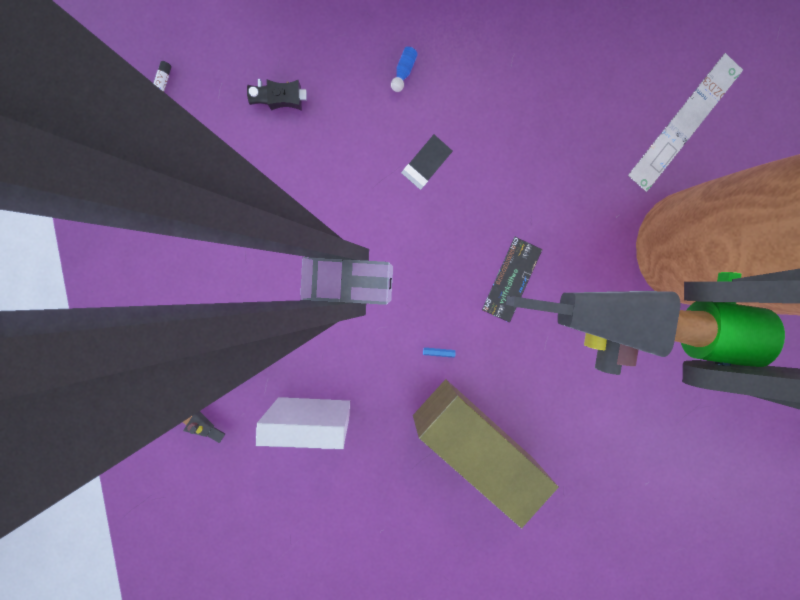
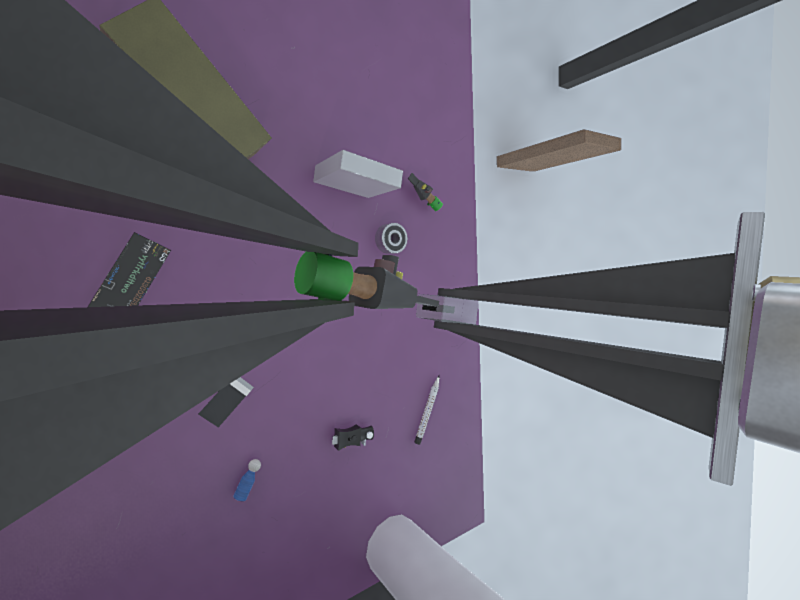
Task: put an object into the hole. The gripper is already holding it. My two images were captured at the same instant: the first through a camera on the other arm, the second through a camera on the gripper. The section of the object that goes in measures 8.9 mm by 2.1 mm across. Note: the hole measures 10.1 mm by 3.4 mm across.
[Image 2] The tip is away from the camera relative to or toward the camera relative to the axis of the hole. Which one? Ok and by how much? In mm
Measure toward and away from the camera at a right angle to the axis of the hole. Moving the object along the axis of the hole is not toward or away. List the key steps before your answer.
Image 2: tip at (430, 302), hole at (429, 307)
Image 1: tip at (510, 300), hole at (390, 283)
Let g be the gap along the axis, d the offset away from image 2's camera, and s the offset downward in image 2
s ≈ -1.8 mm
In image 2 it looks -0.4 mm out along the axis: 0.73 g + 0.69 d = -0.4
In image 1 it looks 26.5 mm out along the axis: 1.0 g + 0.06 d = 26.5
Solving: g = 28.3 mm, d = -30.6 mm
Answer: toward, 30.6 mm
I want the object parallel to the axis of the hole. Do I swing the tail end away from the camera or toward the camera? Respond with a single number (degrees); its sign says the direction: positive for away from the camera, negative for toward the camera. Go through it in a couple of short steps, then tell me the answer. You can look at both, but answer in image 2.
If it were straight, the object would be seen about 47° from end-on
It's seen about 45° from end-on
Its tail end leans 47 - 45 = 2° toward the camera, so its tip points away from the camera
Answer: 2
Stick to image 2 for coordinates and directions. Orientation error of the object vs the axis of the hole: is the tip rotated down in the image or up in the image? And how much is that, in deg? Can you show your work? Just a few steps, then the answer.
Tip at (430, 302)
50 mm back along its center line: (313, 273)
If it were straight, that would be at (307, 288)
The difference has a component of 15.0 px up in the image
At about 3.43 px/mm, that's 15.0 / 3.43 = 4.4 mm
Its tail end leans asin(4.4 / 50) = 5° that way, so its tip points down in the image
Answer: down, 5 deg
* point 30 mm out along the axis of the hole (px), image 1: (491, 289)
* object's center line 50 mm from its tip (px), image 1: (745, 335)
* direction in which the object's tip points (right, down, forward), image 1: [-0.99, -0.15, 0.06]
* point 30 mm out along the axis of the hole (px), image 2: (378, 301)
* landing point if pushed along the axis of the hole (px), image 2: (480, 308)
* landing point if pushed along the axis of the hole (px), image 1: (381, 293)
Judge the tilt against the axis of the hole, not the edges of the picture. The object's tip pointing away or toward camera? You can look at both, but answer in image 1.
away
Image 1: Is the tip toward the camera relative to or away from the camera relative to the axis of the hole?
toward
